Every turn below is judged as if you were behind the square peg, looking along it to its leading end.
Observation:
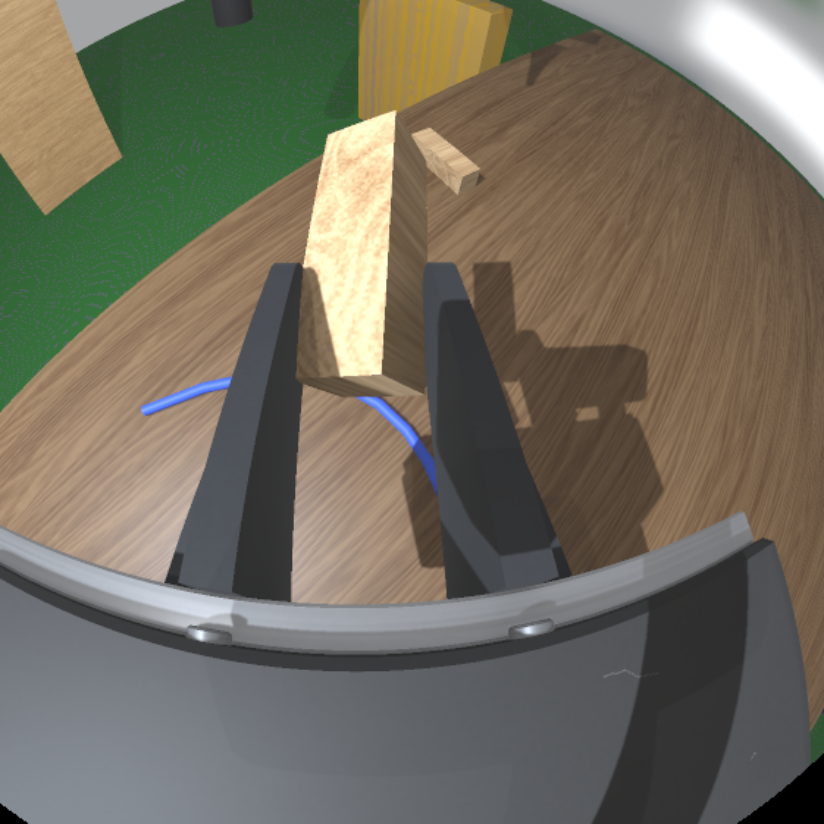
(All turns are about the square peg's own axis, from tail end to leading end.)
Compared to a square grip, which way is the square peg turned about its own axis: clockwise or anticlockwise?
Anticlockwise
